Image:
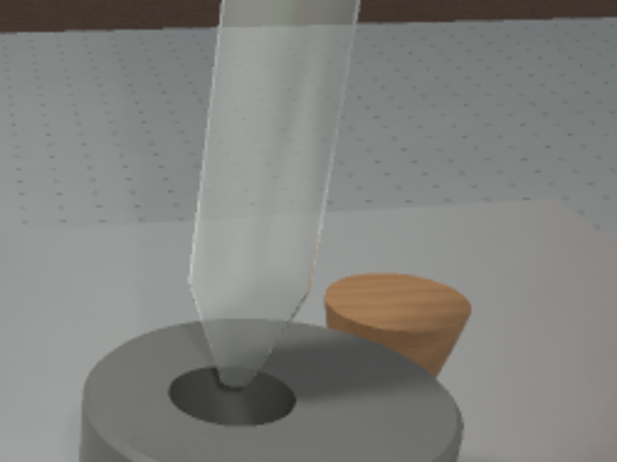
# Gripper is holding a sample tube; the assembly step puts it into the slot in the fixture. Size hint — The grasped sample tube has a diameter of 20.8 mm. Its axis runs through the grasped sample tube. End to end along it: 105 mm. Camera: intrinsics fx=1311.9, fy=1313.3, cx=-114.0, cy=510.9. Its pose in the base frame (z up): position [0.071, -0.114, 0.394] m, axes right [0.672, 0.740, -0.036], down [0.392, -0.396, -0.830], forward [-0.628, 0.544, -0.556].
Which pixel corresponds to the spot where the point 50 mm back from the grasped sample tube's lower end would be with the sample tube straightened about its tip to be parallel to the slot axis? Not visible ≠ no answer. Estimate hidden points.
(270, 106)

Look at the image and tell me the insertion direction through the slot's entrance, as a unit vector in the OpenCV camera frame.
[0.04, 0.83, 0.56]

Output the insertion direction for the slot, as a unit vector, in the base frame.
[0.00, 0.00, -1.00]

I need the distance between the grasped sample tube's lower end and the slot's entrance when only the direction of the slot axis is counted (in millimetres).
0.2 mm

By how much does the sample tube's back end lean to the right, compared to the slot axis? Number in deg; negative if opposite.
+1

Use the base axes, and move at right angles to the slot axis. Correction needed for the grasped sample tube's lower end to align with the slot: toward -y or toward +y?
-y

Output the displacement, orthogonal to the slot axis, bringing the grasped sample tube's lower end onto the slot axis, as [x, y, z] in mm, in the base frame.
[2.5, -4.7, 0.0]

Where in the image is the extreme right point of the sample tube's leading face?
(249, 382)

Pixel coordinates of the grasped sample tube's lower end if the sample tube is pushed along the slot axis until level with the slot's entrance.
(235, 381)

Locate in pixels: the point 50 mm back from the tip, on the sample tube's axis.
(275, 103)

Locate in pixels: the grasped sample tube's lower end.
(235, 380)

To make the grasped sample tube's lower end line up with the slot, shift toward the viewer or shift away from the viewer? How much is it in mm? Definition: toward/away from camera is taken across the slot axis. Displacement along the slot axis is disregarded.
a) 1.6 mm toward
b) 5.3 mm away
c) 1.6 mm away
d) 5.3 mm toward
d

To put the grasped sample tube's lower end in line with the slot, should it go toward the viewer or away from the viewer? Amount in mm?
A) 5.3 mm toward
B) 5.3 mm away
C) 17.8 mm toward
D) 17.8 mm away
A

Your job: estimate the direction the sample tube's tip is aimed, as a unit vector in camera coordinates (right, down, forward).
[0.01, 0.85, 0.53]

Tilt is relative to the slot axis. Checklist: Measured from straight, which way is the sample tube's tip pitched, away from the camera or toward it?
The tip is pitched 2° toward the camera.

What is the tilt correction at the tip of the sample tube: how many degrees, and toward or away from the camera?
2° away from the camera

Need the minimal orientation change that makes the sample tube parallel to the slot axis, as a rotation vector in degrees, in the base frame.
[2, 0, 0]

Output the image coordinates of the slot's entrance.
(231, 395)
